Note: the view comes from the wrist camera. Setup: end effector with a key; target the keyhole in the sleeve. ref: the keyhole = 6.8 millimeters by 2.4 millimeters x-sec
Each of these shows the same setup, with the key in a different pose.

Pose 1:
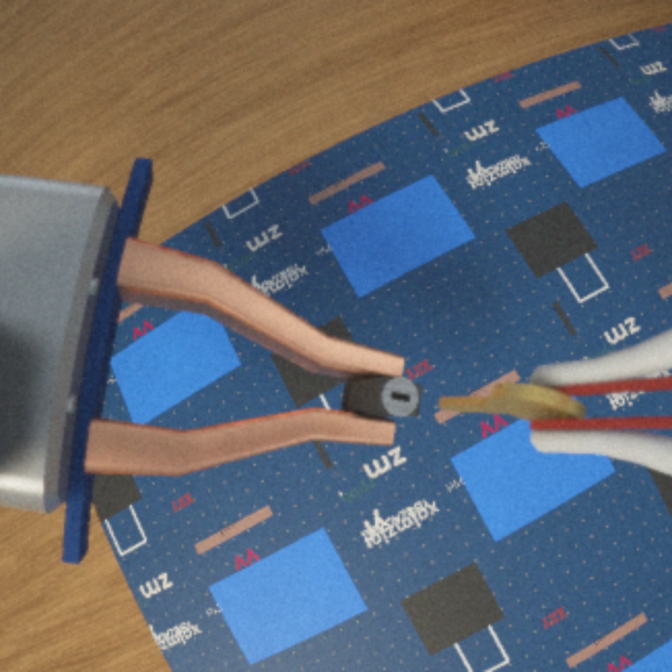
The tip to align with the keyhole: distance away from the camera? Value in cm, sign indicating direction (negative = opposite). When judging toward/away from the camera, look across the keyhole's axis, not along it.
0.24

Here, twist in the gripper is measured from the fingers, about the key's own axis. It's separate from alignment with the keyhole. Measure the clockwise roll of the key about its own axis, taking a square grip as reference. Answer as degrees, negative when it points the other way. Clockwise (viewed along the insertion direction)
17

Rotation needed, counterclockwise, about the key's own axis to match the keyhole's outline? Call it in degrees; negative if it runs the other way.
9

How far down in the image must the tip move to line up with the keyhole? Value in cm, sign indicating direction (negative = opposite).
-0.31

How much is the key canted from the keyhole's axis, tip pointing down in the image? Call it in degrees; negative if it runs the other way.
-2

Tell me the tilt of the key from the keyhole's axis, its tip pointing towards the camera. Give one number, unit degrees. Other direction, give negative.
4
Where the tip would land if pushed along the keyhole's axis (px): (394, 407)

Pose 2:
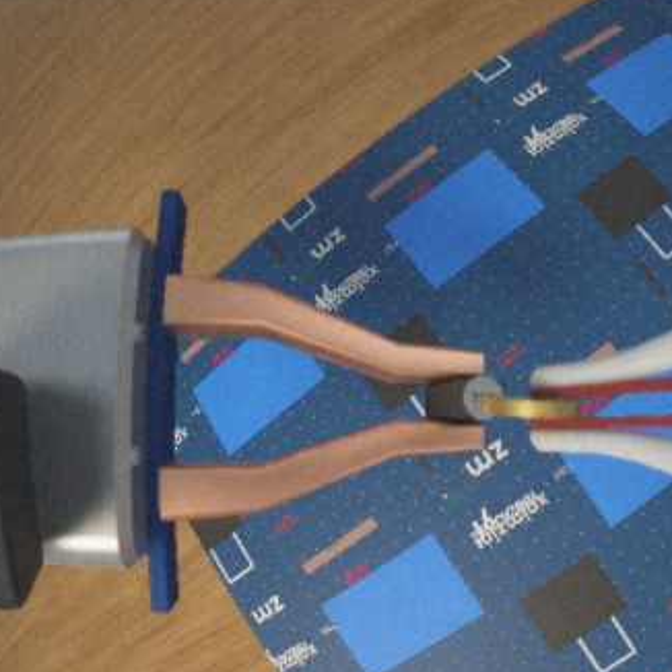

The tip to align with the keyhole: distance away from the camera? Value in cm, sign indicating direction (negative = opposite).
0.24

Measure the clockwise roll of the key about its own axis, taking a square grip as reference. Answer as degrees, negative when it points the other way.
0

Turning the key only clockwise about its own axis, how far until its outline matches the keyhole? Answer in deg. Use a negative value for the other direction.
0

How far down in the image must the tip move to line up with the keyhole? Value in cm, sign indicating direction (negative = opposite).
-0.02

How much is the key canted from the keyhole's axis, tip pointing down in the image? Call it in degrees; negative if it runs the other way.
-5

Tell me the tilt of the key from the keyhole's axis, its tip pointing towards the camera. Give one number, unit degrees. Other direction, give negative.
-7
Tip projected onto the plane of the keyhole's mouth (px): (476, 399)

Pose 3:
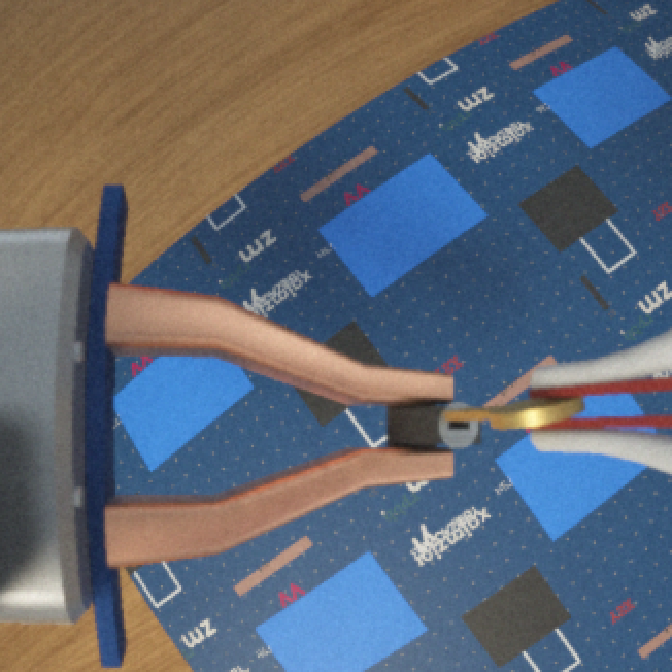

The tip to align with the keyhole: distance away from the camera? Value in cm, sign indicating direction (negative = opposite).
0.32

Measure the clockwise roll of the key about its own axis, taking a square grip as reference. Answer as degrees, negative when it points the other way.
-15

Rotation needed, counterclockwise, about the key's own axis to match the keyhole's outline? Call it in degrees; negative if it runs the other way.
-15

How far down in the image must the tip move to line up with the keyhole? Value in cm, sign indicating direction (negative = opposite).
0.30

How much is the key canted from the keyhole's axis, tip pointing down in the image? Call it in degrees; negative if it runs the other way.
0

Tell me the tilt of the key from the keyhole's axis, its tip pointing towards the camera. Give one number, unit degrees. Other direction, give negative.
2
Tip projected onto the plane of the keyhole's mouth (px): (448, 414)

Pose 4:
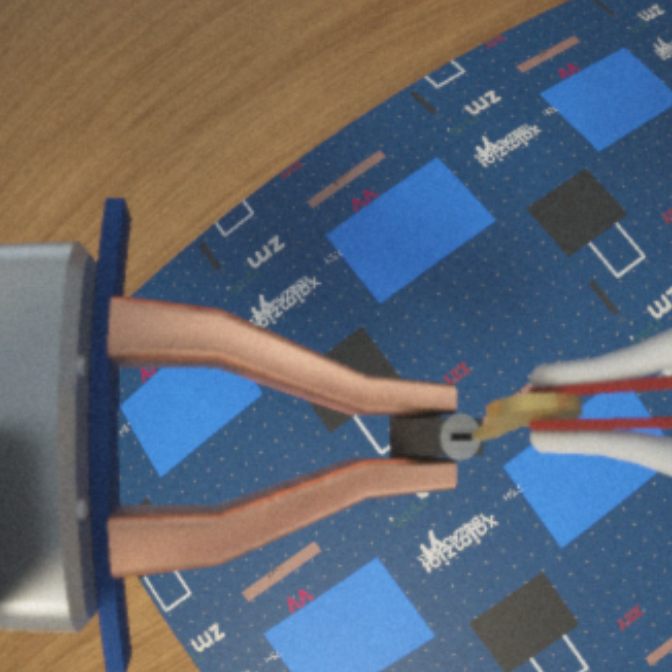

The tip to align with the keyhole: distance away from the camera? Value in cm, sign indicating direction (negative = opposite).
-0.60

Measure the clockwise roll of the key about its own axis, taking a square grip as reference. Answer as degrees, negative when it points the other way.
0

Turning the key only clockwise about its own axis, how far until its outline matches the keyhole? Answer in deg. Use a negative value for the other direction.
-1

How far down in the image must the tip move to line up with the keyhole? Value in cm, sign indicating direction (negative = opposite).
0.02

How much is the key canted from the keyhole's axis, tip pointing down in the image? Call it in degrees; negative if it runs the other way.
9

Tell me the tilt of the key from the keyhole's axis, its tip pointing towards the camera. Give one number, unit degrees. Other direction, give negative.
-14
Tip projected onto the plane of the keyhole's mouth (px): (479, 436)

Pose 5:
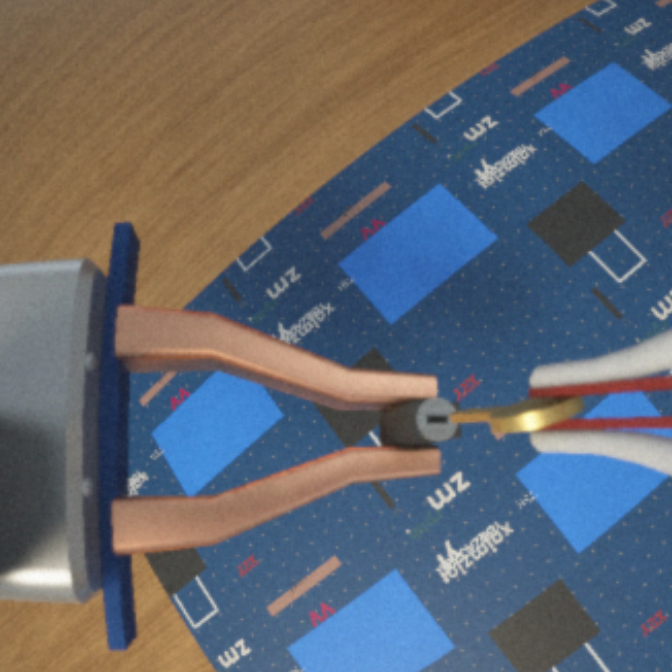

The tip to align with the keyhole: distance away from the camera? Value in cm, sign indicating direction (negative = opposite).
-0.14

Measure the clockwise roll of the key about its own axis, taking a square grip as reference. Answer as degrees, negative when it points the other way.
-18

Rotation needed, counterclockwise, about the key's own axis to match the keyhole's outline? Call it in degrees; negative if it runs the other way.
-18

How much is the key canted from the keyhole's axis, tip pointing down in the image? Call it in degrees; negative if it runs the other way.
-7

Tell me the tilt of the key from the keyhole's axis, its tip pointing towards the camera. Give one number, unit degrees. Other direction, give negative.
4
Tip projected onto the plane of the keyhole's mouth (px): (442, 419)

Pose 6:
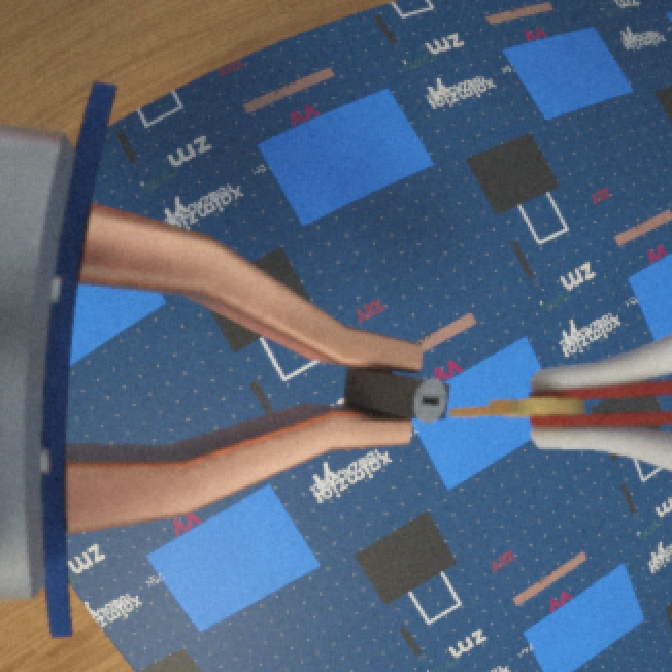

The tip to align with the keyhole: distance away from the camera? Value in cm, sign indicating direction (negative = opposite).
-0.18

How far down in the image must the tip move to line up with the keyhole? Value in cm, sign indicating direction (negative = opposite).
-0.17

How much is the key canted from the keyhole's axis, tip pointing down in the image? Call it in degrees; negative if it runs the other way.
9

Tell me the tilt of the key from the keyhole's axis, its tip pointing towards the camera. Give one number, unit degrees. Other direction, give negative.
-20
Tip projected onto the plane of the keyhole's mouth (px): (433, 408)

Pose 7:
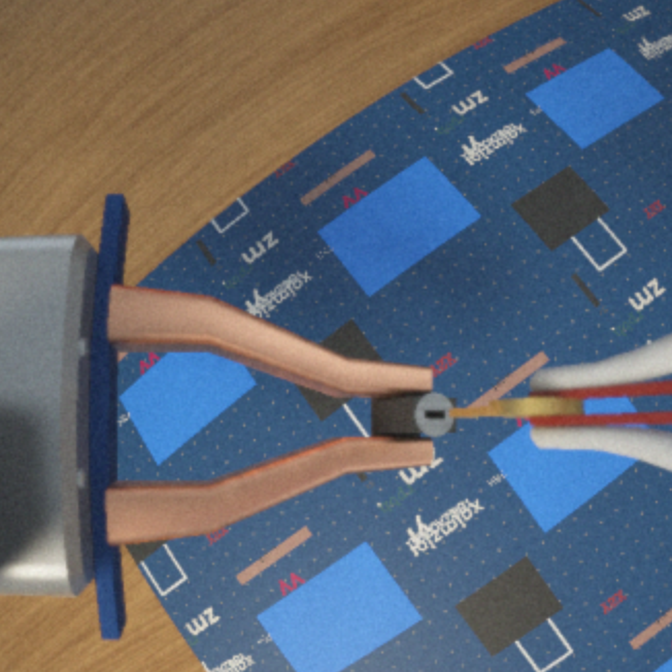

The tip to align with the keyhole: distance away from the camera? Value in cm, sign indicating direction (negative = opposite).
0.00

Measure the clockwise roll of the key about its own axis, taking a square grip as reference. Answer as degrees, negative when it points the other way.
0

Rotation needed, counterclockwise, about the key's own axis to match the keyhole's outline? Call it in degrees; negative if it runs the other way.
0

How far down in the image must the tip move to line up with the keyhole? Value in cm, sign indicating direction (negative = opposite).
0.00

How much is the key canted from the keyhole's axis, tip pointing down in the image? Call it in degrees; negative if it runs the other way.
0

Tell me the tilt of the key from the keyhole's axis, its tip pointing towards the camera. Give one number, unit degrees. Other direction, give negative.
0
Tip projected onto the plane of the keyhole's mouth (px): (435, 414)

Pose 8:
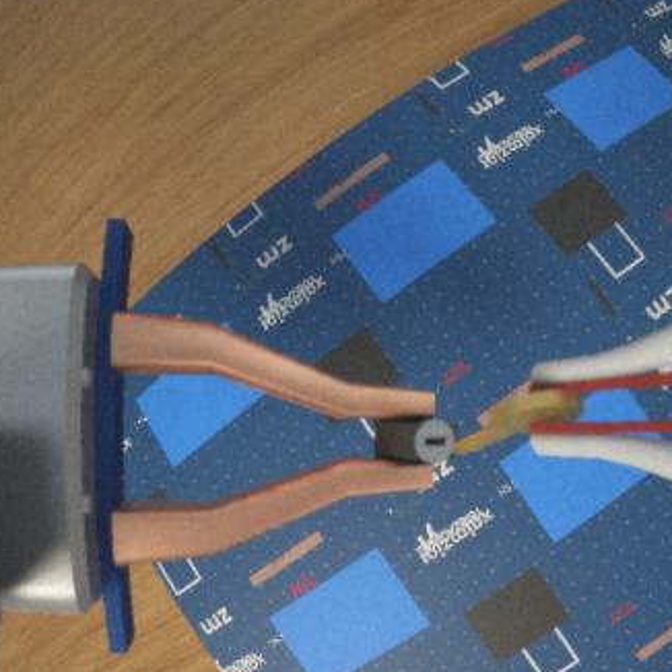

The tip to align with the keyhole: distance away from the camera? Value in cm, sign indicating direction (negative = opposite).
-0.15

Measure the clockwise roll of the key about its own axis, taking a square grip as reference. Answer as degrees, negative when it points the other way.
0

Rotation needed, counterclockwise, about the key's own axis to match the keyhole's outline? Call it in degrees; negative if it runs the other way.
0

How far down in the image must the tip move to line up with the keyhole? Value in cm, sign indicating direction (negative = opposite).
-0.17

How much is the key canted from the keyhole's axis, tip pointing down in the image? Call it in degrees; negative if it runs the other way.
17
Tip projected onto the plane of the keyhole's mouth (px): (439, 448)
